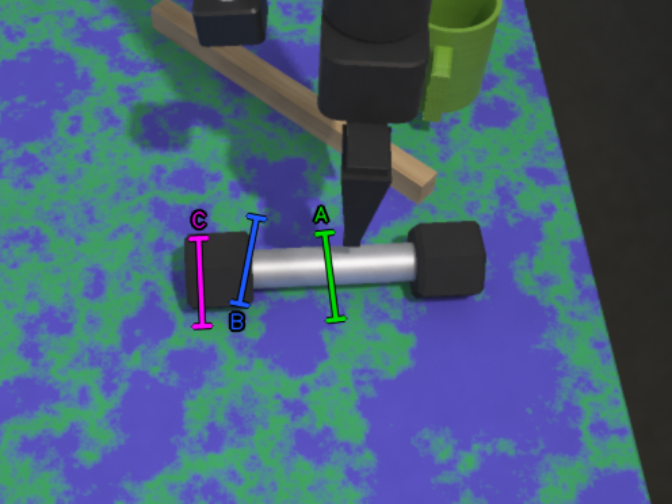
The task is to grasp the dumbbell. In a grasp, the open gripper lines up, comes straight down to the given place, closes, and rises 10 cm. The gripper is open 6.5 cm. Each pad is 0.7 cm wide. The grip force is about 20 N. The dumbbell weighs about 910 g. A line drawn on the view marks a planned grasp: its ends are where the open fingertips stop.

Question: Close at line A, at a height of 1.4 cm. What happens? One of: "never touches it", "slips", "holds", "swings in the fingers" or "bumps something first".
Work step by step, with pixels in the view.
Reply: Open fingertips: [324, 233] and [336, 319]
Way in: clear.
The fingers overlap it by 2.0 cm from their tips.
Width at the pads: 2.3 cm
Once gripped, the pads press on it head-on.
Weight: about 910 g
Center of mass: [332, 265], 0.1 cm horizontally from the middle of where it's gripped
The pads can hold that.
Answer: holds
